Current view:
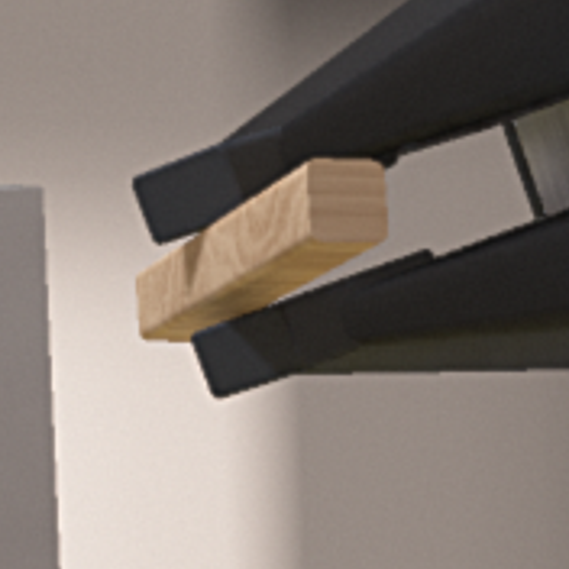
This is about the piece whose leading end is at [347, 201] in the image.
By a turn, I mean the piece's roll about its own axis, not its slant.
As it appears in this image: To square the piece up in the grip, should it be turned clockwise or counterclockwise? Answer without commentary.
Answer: counterclockwise
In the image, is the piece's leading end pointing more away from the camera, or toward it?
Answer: toward
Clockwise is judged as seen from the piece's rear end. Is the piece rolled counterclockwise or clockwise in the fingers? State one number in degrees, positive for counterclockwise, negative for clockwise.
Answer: 19
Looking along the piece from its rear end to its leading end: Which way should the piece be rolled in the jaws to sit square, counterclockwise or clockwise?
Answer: clockwise
